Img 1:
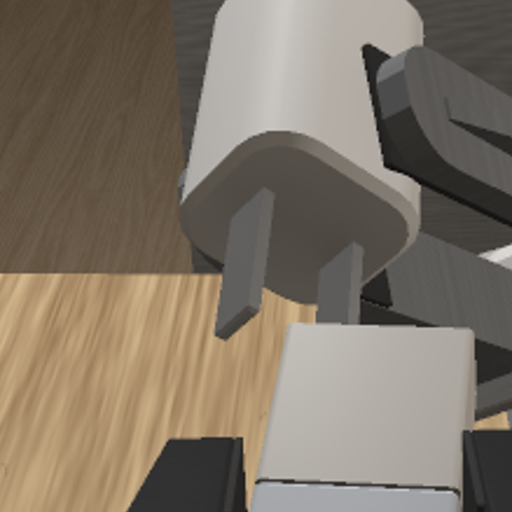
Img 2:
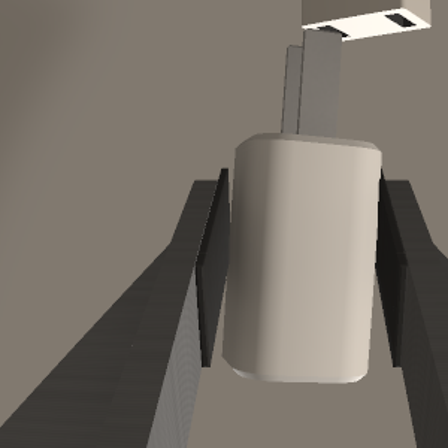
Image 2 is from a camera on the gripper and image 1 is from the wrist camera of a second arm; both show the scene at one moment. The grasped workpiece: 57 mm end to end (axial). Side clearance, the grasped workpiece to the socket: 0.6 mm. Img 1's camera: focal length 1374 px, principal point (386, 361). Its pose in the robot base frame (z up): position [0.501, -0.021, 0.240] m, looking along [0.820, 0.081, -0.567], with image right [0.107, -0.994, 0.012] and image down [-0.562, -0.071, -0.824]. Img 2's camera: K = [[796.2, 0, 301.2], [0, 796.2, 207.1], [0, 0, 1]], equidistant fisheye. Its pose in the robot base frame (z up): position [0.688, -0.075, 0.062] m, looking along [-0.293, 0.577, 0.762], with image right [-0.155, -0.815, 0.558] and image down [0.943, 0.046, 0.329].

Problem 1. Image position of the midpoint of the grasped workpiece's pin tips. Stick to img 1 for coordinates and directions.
(285, 352)

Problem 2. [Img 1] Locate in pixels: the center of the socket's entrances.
(383, 361)

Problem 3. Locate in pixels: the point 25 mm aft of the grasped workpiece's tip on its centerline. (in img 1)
(302, 191)

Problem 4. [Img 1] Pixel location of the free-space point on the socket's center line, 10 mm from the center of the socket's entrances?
(393, 292)

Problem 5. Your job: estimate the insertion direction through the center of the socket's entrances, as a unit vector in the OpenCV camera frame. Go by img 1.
[-0.11, 0.76, -0.64]

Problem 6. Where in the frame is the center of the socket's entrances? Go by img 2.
(366, 26)

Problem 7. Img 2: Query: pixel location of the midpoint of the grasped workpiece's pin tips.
(313, 39)

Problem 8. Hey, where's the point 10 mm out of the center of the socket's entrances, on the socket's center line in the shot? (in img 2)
(367, 83)

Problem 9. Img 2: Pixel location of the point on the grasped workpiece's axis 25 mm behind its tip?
(304, 182)

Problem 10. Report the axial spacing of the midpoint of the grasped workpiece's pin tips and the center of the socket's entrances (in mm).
0.7

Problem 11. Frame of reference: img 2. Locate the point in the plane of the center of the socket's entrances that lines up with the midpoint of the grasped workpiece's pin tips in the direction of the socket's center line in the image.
(313, 35)

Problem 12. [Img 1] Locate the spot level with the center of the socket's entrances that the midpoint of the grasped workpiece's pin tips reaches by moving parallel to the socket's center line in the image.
(284, 357)

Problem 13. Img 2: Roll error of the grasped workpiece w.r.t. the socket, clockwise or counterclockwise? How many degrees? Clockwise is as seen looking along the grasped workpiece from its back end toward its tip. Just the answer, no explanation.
44.1 degrees counterclockwise

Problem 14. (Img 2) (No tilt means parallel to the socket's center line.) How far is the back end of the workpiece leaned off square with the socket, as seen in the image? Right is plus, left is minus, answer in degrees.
-3.8°

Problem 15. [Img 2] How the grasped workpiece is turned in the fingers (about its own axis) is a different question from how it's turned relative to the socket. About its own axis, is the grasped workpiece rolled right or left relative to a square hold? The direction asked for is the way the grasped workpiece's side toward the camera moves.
Right

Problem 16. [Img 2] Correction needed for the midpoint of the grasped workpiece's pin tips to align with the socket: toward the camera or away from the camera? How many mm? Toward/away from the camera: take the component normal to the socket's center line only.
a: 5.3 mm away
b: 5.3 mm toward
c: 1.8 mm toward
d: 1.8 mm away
b

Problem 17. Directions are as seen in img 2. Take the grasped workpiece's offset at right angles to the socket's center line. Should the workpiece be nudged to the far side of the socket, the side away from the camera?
No

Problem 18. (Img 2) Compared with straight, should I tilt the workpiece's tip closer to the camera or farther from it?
Farther from the camera.

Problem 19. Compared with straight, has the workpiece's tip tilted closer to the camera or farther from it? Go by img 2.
Closer to the camera.

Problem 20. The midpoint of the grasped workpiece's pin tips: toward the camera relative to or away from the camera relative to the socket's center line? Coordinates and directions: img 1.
Away
